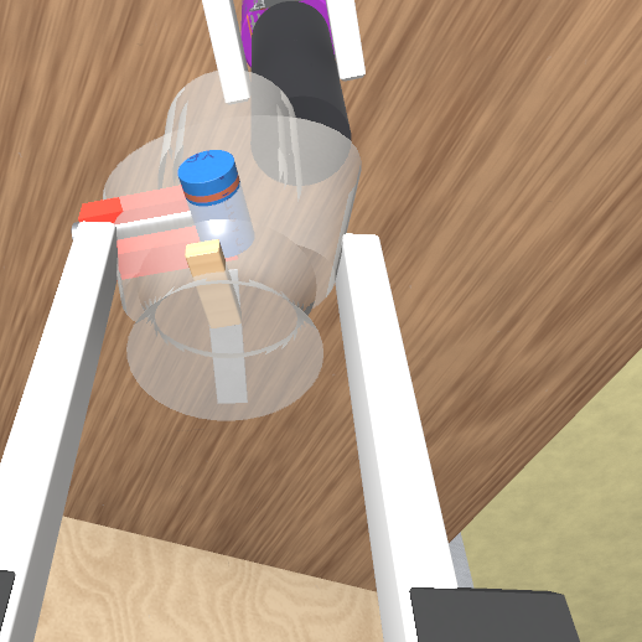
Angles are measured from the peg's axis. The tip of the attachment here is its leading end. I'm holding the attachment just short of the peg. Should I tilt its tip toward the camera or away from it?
Away from the camera.
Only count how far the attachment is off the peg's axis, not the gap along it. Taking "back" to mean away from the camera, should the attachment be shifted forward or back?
back
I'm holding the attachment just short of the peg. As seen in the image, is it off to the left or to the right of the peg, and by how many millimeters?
To the left, 16.1 mm
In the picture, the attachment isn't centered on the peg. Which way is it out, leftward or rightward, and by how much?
Leftward, 16.1 mm
